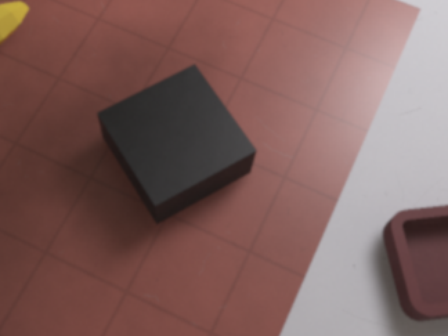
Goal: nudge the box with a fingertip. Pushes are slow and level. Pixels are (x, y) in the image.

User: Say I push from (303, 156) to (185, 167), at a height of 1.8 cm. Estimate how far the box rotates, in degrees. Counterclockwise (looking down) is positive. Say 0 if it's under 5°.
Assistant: -34
